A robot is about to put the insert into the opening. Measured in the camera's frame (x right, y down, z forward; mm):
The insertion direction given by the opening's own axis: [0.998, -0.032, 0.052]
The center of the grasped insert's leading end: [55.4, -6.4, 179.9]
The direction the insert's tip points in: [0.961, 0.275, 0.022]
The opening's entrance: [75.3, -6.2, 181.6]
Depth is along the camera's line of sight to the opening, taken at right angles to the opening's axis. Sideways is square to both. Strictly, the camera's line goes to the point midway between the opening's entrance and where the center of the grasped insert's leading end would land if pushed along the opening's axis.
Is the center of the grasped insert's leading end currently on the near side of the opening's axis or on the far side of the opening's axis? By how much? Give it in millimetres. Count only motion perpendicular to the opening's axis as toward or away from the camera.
near side, 1 mm

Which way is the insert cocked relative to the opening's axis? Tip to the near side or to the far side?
near side

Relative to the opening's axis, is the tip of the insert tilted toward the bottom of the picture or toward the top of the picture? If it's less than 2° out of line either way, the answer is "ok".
down

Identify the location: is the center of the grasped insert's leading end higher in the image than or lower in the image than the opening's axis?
higher
